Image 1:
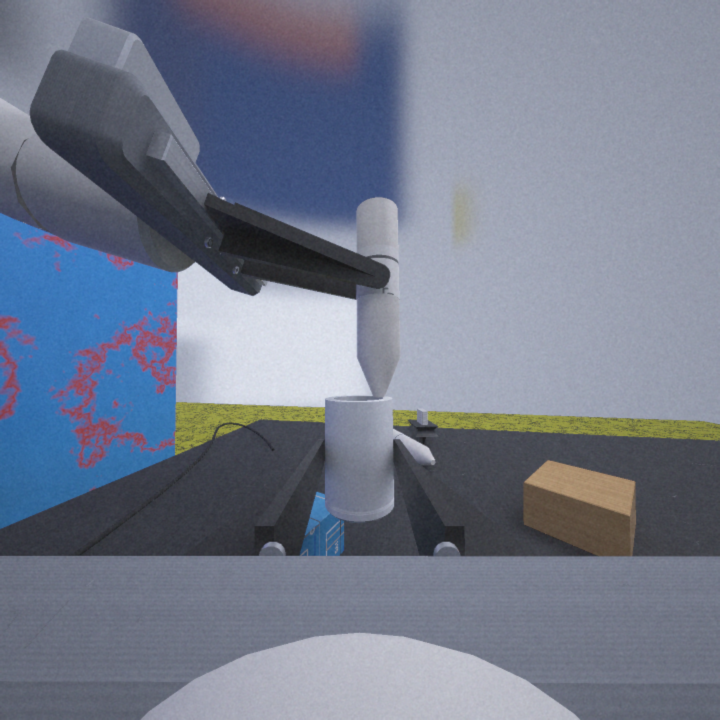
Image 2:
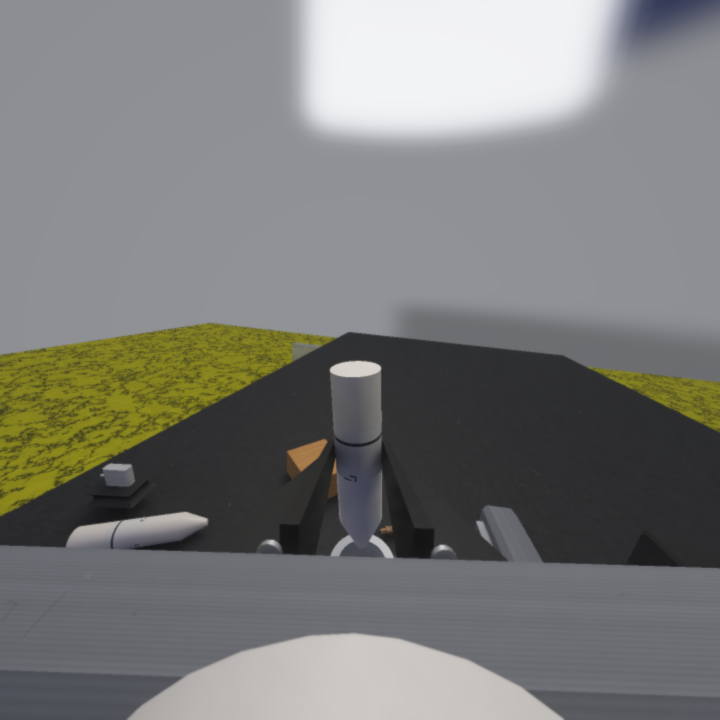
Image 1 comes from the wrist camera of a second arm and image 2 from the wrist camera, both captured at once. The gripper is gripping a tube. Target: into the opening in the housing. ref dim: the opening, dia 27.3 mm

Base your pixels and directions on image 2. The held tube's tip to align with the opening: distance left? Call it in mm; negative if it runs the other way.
-0.6

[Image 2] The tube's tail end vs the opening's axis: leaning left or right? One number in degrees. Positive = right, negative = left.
-3

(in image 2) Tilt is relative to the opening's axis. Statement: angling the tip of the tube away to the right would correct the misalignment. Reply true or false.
false

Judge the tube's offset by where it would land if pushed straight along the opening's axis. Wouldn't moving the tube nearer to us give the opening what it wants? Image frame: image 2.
Yes

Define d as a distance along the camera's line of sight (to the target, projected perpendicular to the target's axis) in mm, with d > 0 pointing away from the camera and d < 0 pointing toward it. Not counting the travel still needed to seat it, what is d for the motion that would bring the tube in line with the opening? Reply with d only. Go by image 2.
-11.3

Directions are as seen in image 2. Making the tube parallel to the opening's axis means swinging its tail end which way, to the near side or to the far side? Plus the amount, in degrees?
1 degree to the near side

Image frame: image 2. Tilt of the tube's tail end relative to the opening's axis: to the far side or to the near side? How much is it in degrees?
1 degree to the far side
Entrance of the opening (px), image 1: (358, 398)
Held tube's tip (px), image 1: (378, 397)
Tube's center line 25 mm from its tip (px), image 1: (378, 352)
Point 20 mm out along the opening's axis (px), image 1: (358, 361)
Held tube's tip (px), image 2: (361, 543)
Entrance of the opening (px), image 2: (362, 563)
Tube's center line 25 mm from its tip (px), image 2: (360, 509)
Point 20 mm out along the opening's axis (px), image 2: (362, 536)
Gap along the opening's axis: 0.3 mm
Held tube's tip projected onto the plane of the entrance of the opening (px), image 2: (361, 543)
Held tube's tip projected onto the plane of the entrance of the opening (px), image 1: (378, 397)
